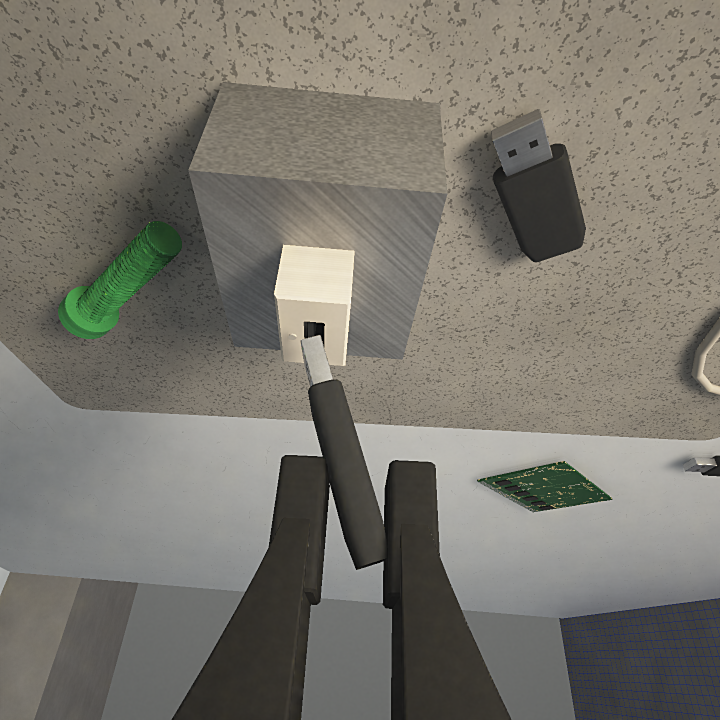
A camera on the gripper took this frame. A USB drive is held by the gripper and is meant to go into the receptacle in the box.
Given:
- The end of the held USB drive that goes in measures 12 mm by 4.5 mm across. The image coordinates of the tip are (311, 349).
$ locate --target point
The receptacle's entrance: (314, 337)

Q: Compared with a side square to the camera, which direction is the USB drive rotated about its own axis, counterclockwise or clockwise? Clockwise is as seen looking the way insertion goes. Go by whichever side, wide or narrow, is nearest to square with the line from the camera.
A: Clockwise
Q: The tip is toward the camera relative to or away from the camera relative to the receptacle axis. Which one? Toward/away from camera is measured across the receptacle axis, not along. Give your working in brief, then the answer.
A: Tip at (311, 349), receptacle at (314, 337)
Gap along the axis ≈ 6.6 mm
Pushed straight in, it lands at (314, 326)
Its miss has a component of 11.6 px toward the camera
Scale that way ≈ 2.49 px/mm
Offset = 11.6 / 2.49 = 4.7 mm
Final answer: Toward
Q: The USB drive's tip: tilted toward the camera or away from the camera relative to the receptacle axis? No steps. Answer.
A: Toward
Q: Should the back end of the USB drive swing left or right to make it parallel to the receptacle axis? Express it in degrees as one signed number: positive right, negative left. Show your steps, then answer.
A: Tip at (311, 349)
30 mm back along its center line: (348, 478)
If it were straight, that would be at (296, 479)
The difference has a component of 52.5 px right
At about 5.14 px/mm, that's 52.5 / 5.14 = 10.2 mm
Its back end leans asin(10.2 / 30) = 20° that way, so its tip points left
Final answer: -20
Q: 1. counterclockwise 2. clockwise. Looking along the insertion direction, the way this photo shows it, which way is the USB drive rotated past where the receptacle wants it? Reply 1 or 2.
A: 1
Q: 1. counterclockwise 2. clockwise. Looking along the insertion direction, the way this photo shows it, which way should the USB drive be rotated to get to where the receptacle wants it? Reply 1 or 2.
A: 2
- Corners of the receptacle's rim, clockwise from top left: (303, 321), (324, 322), (324, 352), (304, 351)
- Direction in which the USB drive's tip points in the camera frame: [-0.28, -0.87, 0.41]
